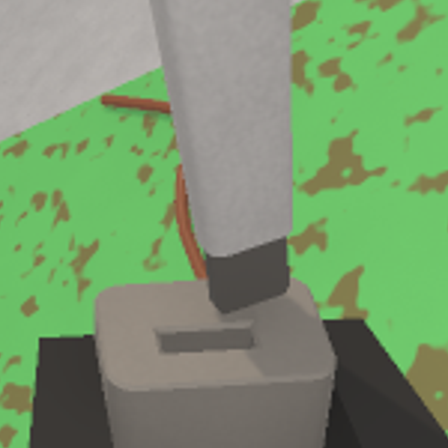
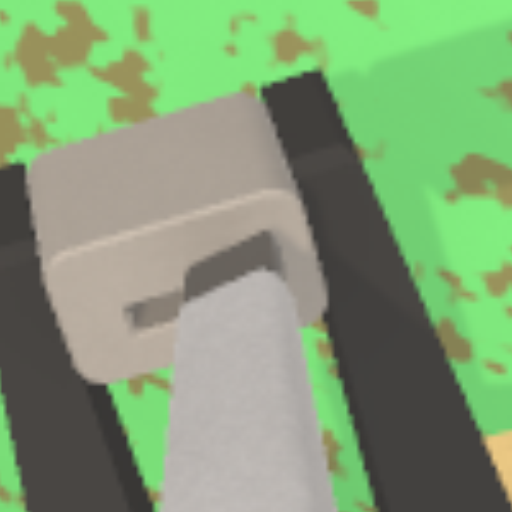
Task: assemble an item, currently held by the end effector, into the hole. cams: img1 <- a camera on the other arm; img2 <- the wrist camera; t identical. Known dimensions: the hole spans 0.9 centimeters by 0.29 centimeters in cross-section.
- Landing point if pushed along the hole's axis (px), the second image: (231, 250)
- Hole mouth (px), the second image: (184, 306)
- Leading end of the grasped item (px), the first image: (250, 300)
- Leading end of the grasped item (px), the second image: (232, 254)
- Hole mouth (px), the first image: (207, 337)
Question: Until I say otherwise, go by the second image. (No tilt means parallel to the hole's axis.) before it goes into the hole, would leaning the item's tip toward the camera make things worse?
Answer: no
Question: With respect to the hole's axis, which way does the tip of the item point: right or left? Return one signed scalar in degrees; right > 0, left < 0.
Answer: 8
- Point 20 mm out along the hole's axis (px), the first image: (218, 173)
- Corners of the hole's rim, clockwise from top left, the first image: (158, 329), (250, 324), (256, 344), (163, 350)
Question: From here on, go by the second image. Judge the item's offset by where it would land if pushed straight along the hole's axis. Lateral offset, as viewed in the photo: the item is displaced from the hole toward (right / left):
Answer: Right
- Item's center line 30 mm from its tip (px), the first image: (224, 33)
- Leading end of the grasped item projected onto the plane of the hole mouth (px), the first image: (250, 304)
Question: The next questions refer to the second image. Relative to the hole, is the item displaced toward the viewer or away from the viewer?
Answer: Toward the viewer
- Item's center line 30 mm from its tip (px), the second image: (244, 480)
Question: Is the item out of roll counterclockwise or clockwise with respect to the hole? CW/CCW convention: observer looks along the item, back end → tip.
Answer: Counterclockwise
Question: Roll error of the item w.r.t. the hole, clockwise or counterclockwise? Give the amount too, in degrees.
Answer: Counterclockwise, 15 degrees
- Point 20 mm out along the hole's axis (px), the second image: (225, 460)
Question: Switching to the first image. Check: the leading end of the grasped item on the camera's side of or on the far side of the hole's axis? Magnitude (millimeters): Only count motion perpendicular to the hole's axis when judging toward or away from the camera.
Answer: Far side, 5.3 mm
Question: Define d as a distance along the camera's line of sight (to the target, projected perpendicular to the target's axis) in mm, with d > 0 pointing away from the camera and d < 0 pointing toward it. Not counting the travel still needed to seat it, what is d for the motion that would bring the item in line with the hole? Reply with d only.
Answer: -5.3
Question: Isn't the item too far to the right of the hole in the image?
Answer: Yes
